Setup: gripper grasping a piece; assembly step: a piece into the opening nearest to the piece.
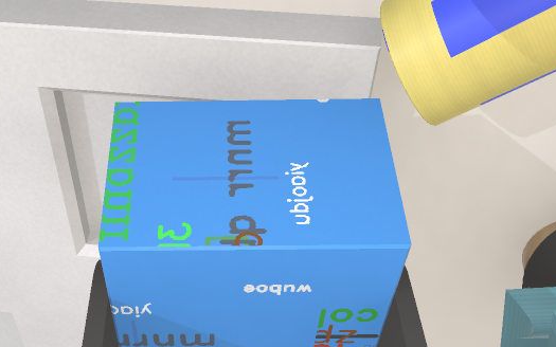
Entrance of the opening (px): (167, 191)
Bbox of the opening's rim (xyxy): [50, 96, 276, 268]
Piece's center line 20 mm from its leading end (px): (246, 282)
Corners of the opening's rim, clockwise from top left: (50, 96), (276, 113), (264, 268), (83, 250)
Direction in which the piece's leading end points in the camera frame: [0.01, -0.82, 0.57]
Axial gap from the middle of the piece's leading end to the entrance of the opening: 11 mm
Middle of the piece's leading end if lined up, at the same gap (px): (157, 231)
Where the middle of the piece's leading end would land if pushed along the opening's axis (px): (249, 151)
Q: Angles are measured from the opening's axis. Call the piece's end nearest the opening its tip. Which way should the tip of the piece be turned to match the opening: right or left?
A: Right
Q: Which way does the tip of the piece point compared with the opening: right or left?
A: Left
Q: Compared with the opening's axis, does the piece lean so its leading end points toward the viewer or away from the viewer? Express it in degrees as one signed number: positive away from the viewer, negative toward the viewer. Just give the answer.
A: -0.7
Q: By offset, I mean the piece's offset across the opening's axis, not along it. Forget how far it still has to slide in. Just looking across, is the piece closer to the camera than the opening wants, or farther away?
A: closer
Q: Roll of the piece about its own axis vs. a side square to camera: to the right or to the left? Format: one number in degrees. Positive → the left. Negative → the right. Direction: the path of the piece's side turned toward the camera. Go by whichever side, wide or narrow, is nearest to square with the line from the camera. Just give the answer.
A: -3.3
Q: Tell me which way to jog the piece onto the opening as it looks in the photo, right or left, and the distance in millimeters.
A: Left, 14 millimeters
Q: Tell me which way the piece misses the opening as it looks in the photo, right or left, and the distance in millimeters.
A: Right, 14 millimeters
